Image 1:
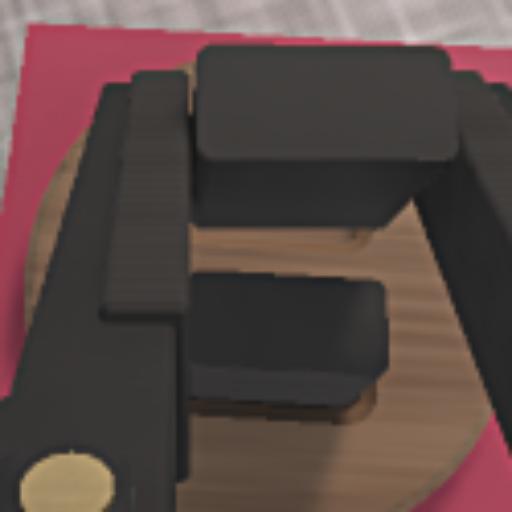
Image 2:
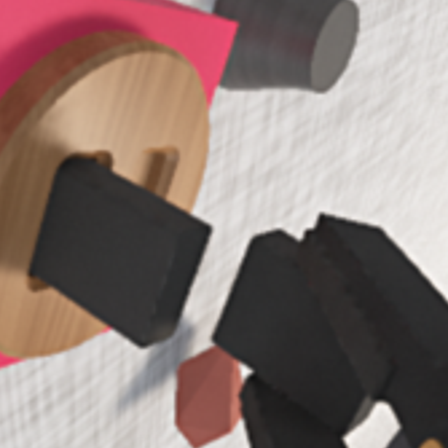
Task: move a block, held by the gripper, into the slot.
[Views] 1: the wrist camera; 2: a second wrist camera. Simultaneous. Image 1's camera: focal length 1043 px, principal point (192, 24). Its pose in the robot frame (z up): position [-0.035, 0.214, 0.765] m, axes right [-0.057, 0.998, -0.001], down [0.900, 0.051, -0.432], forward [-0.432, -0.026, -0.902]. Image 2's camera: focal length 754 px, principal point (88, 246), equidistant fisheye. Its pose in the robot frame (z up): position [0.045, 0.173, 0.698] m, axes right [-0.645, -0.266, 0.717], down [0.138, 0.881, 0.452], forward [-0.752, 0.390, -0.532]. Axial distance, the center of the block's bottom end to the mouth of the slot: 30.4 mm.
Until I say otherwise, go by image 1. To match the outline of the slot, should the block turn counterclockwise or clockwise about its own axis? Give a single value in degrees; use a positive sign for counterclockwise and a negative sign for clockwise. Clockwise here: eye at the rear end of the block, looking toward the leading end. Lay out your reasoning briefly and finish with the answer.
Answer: Across its leading end, its midline runs from (188, 182) to (387, 183)
Matched to the slot, that would run from (188, 176) to (387, 189)
So it's rolled about 3° counterclockwise
Answer: -3
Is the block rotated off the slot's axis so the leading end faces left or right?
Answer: Left
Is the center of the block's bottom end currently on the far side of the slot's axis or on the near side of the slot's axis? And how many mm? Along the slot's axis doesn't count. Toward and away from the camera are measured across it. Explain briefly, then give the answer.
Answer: Image 1: leading end at (288, 182), slot at (275, 193)
Image 2: leading end at (245, 285), slot at (141, 210)
Let g be the gap along the axis, d the offset away from image 1's camera, and s the offset to the right in image 1
s ≈ 1.2 mm
In image 1 it looks 1.5 mm out along the axis: 0.29 g + 0.96 d - 0.01 s = 1.5
In image 2 it looks 22.6 mm out along the axis: 0.87 g + 0.49 d + 0.08 s = 22.6
Solving: g = 30.1 mm, d = -7.5 mm
Answer: 7.5 mm to the near side
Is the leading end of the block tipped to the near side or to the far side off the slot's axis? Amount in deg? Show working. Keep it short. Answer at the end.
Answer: Leading end at (288, 182)
30 mm back along its center line: (326, 102)
If it were straight, that would be at (316, 79)
The difference has a component of 19.4 px to the near side
At about 10.71 px/mm, that's 19.4 / 10.71 = 1.8 mm
Its rear end leans asin(1.8 / 30) = 3° that way, so its leading end points to the far side
Answer: 3° to the far side
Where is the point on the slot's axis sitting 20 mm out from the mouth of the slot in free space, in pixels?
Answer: (287, 146)
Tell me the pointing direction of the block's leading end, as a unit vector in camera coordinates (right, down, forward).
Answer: [-0.02, 0.37, 0.93]
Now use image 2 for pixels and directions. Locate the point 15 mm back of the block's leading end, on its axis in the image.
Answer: (311, 329)
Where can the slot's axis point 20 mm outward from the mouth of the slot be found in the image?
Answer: (219, 254)
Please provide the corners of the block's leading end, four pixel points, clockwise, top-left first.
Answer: (250, 234), (282, 225), (240, 329), (207, 343)
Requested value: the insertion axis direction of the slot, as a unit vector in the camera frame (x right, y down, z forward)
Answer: [-0.72, -0.45, 0.53]
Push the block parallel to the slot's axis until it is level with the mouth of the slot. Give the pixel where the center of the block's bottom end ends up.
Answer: (119, 211)
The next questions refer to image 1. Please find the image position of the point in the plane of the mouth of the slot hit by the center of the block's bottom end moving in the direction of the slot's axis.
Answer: (270, 248)
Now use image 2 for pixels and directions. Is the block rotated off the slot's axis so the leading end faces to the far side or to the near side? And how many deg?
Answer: 3° to the far side
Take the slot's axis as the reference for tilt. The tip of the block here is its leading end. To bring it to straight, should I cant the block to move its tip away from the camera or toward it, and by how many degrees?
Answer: Tip toward the camera, 3°
